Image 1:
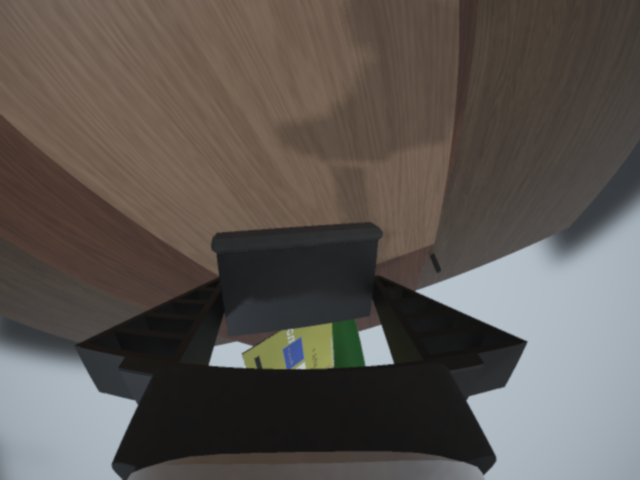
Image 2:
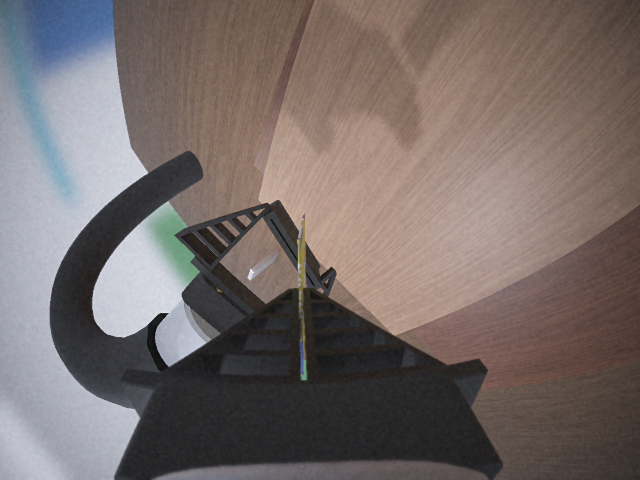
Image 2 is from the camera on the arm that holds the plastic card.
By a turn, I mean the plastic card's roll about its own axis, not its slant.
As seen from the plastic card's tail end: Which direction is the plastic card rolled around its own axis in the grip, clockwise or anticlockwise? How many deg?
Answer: 0°
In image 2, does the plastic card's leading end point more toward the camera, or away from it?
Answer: Away
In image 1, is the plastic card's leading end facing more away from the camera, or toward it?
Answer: Toward
